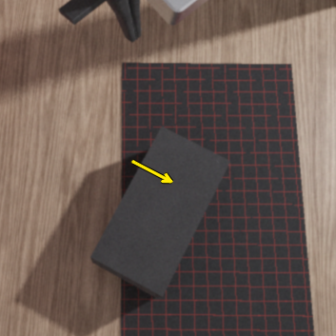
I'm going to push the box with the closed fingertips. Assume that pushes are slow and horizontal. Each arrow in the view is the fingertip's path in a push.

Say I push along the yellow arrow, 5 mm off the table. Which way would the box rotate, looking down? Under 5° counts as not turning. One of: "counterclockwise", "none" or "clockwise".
clockwise

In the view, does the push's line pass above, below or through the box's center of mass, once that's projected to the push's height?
Above it

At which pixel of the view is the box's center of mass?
(158, 214)

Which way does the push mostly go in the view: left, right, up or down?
right
